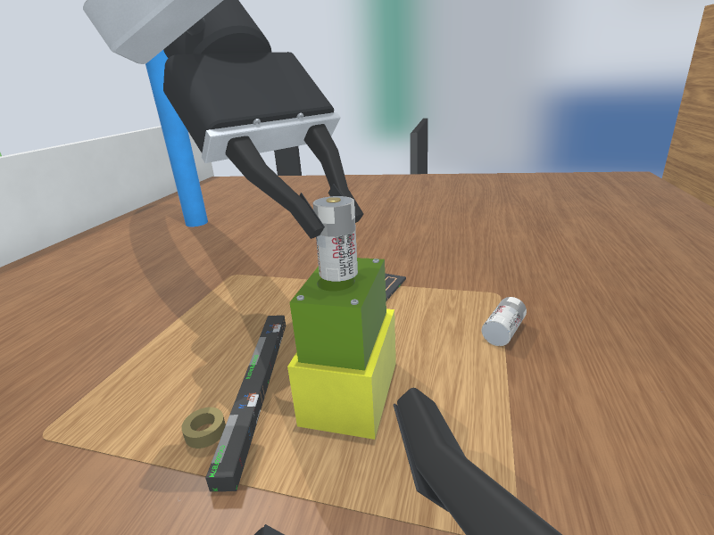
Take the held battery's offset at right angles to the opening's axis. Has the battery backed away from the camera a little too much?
No
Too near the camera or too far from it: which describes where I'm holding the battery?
Too near the camera.
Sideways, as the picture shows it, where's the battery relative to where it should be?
Too far right
